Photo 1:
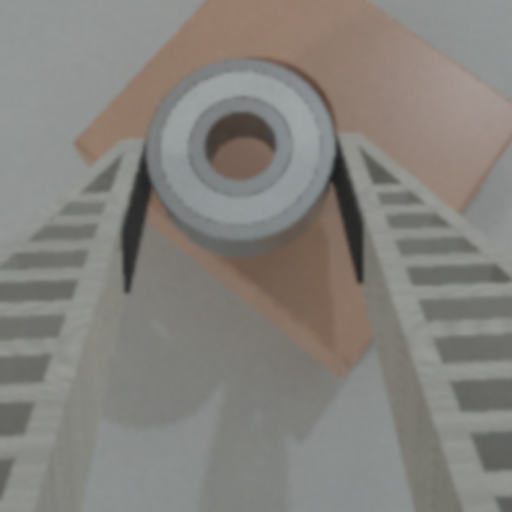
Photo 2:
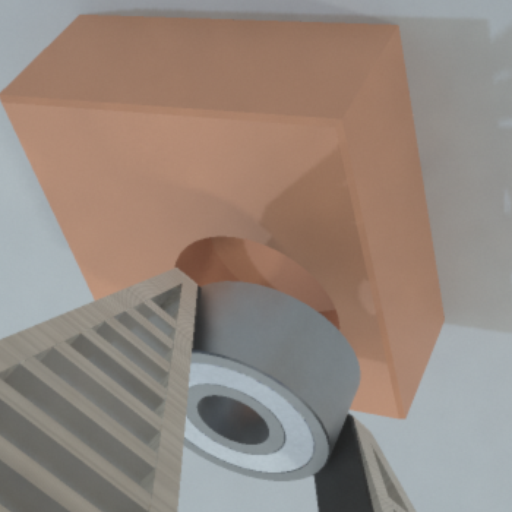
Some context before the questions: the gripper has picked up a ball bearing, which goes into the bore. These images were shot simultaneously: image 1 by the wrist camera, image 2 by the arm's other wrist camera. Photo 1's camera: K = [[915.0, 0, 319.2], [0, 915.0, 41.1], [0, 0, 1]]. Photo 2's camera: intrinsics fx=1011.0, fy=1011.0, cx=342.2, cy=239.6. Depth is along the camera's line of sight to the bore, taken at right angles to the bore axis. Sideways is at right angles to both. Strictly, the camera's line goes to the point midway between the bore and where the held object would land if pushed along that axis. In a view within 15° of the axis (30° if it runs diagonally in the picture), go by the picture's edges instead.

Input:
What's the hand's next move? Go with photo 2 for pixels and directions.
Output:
Move the ball bearing 6 mm to the left and 11 mm further from the camera. Then guide it straight in.
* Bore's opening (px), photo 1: (256, 131)
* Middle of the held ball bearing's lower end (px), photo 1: (244, 169)
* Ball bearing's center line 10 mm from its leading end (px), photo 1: (241, 153)
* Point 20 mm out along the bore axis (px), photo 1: (255, 97)
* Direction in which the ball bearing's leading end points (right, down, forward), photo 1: [-0.03, 0.40, 0.91]
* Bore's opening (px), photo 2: (255, 304)
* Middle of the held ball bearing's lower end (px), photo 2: (268, 350)
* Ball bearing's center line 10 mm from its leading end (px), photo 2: (244, 397)
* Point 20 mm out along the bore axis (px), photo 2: (207, 386)
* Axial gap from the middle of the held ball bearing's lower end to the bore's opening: 15 mm
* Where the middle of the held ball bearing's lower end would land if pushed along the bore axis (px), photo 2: (302, 287)
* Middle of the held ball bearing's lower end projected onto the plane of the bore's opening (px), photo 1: (246, 189)
